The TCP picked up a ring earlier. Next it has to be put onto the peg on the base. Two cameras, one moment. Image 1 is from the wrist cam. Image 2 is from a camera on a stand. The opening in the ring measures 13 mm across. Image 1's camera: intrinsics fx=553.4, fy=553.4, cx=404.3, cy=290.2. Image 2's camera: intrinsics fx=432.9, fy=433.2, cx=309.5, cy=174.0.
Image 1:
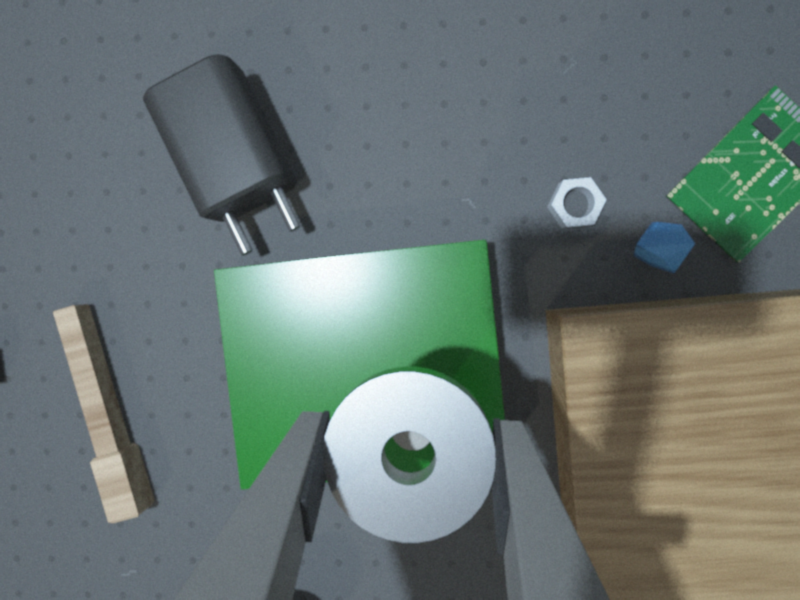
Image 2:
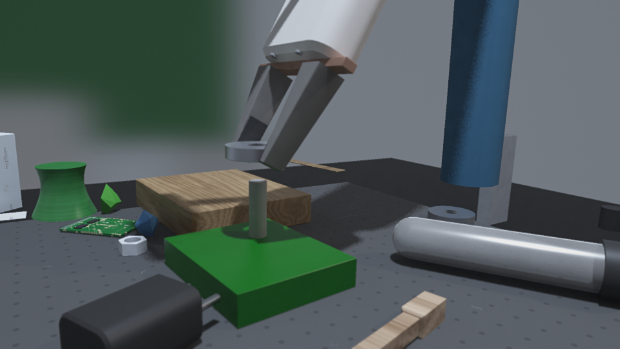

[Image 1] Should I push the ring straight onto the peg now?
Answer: Yes. It's lined up and straight, so slide it straight on.
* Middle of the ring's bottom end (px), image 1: (410, 447)
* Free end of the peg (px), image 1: (412, 429)
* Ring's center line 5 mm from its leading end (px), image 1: (409, 453)
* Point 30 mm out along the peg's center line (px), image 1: (405, 469)
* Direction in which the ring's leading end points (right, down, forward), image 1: [0.06, -0.04, 1.00]
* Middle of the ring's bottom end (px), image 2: (257, 157)
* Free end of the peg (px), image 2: (257, 180)
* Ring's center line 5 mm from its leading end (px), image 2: (257, 149)
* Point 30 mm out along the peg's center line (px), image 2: (258, 133)
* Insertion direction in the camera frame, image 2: [-0.03, 0.98, 0.19]
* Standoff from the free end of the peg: 15.1 mm
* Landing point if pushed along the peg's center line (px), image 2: (257, 180)
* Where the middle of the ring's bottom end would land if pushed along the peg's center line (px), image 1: (412, 429)
